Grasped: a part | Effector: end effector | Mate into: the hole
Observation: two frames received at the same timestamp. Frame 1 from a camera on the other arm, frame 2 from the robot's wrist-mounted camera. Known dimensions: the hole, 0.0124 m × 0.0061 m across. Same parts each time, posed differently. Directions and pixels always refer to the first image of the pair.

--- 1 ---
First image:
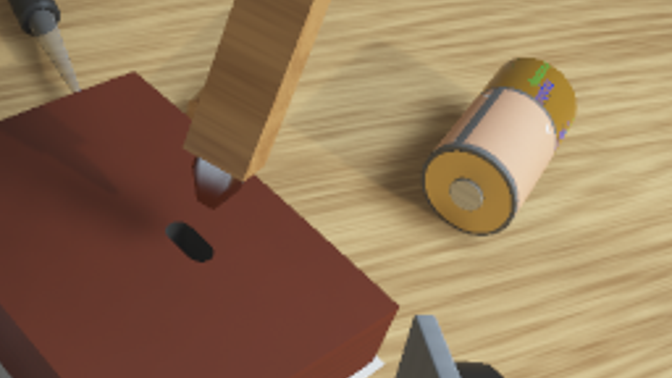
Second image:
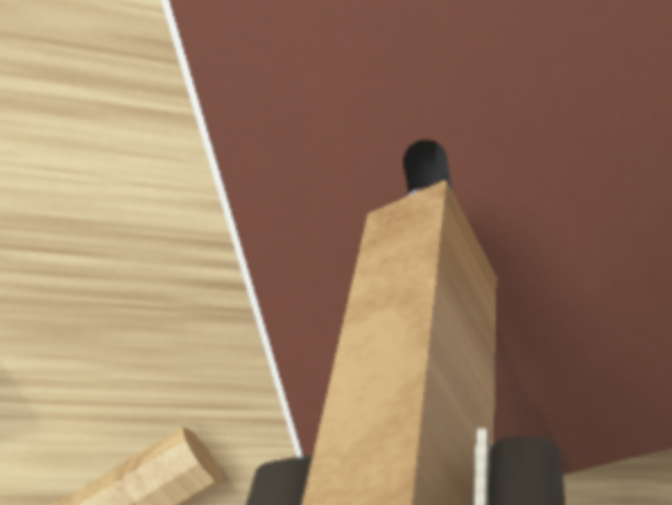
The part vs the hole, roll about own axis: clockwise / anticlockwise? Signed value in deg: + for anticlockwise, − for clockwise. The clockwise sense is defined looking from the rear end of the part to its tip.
18

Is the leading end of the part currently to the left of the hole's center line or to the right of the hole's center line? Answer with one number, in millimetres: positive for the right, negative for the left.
1.6

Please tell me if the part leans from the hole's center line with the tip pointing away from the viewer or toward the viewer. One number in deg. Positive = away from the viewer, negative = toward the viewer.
-12

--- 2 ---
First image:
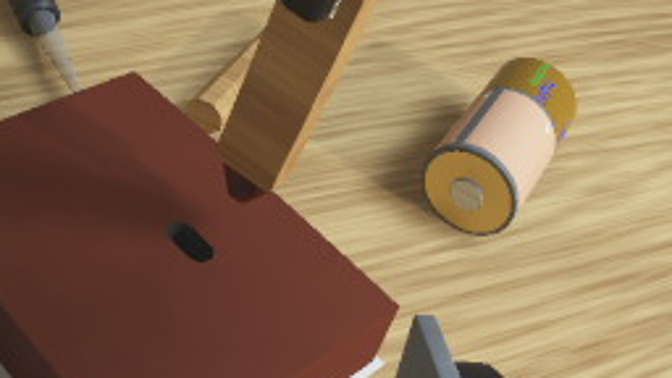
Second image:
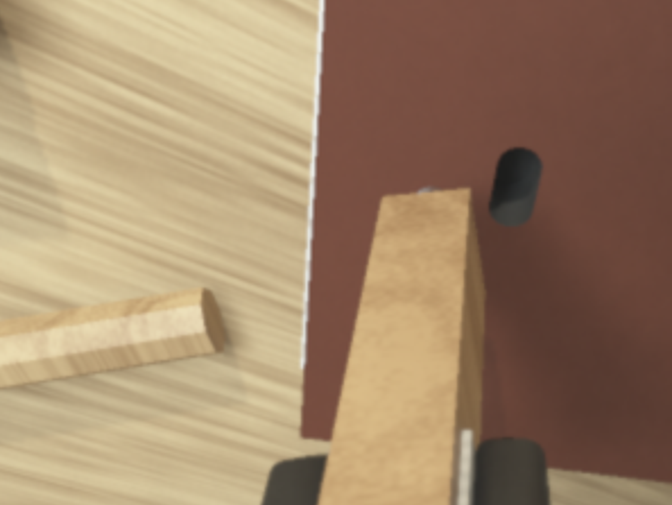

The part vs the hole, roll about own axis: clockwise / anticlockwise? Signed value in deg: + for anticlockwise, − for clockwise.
17

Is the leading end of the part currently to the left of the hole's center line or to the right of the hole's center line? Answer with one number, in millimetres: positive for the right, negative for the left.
7.4

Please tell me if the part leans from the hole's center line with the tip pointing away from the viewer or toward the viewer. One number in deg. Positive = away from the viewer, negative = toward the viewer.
4

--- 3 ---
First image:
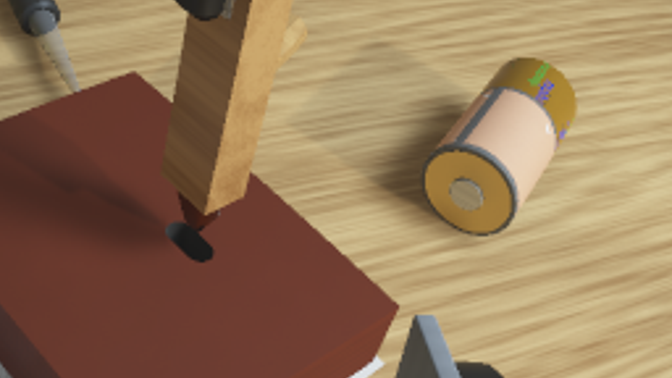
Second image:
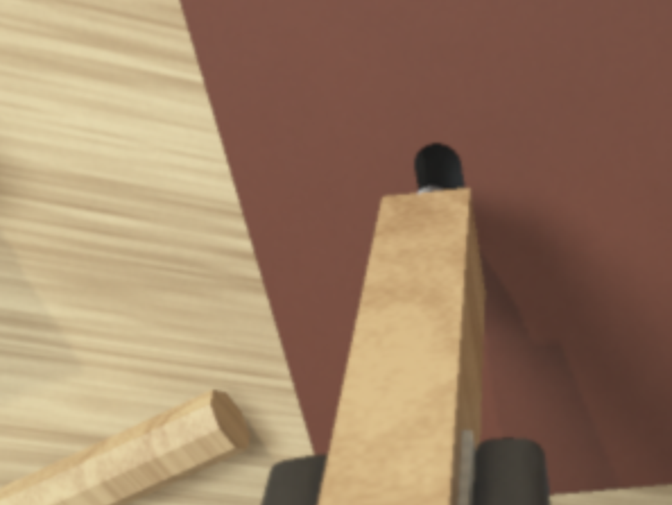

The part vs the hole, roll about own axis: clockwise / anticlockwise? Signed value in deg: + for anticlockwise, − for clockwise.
0

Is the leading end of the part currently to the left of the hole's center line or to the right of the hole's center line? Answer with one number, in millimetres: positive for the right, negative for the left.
0.0

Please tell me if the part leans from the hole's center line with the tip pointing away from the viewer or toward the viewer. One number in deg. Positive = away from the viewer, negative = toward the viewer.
0

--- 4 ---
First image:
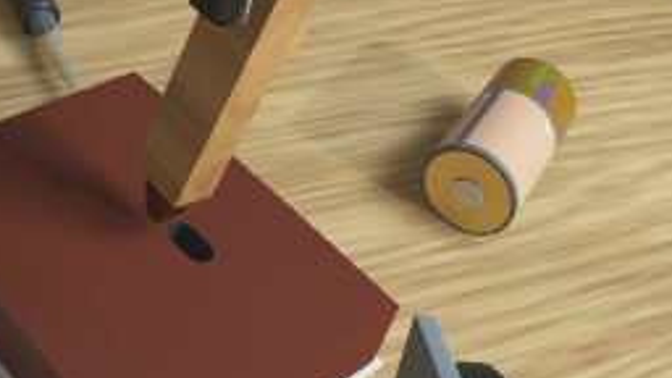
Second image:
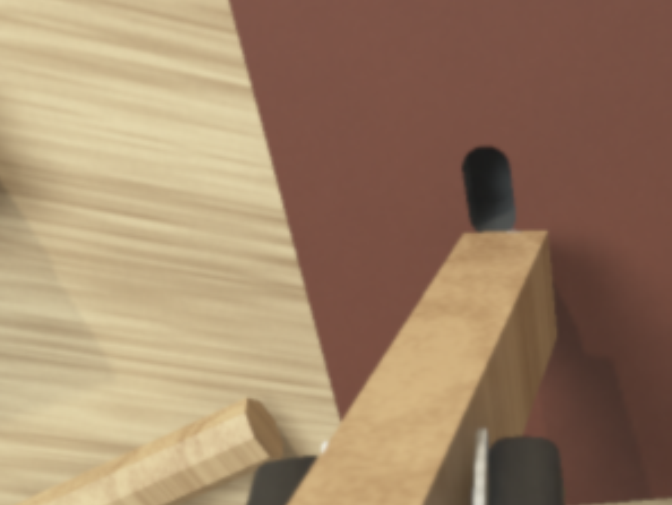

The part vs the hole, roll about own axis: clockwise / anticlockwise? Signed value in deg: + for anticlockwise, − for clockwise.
0

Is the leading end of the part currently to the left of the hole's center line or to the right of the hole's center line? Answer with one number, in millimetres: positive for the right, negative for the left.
-8.2

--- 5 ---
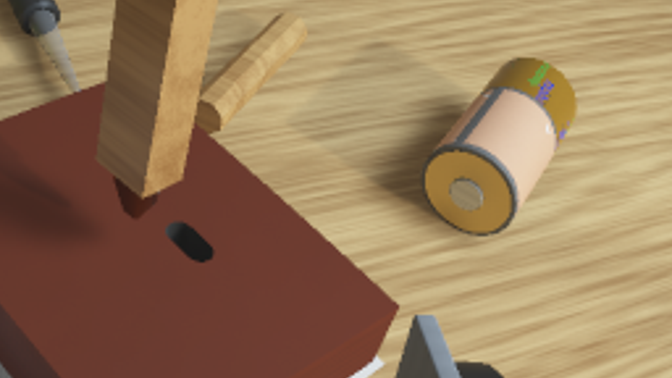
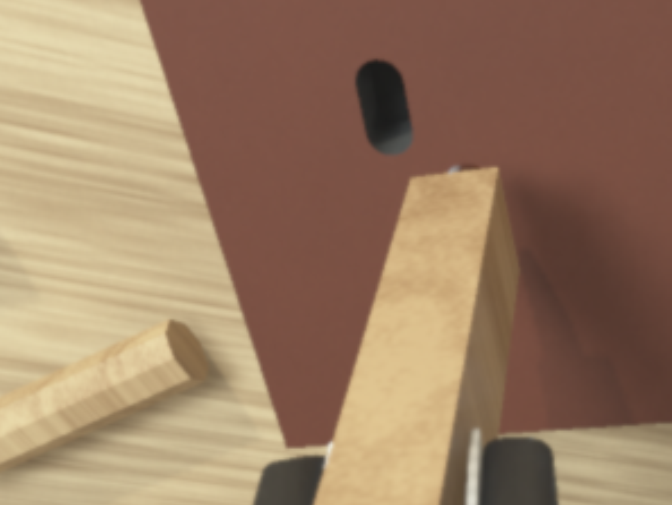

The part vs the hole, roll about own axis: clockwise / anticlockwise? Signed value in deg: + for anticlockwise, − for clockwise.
4

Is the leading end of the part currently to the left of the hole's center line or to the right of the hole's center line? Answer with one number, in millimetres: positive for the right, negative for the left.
-12.6

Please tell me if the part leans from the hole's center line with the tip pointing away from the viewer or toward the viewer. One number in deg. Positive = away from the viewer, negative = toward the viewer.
-3

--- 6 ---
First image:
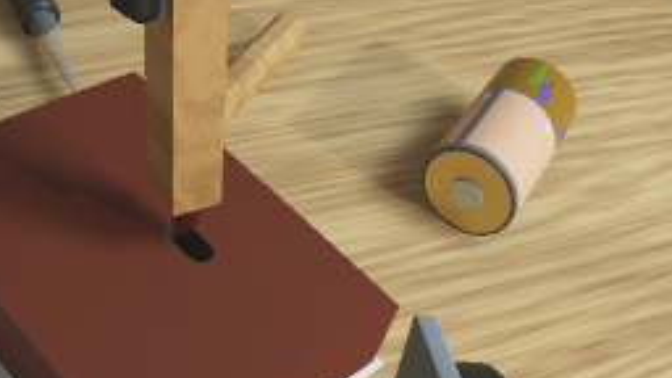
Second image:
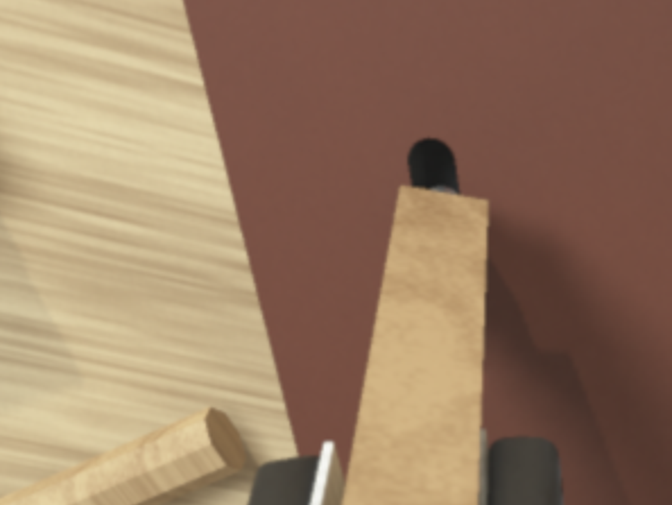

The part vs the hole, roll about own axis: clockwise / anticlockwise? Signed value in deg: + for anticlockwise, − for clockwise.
-16

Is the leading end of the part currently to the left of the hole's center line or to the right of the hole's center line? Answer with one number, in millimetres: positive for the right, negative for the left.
-1.9

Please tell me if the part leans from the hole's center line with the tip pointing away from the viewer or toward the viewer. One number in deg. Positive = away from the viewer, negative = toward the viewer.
-2
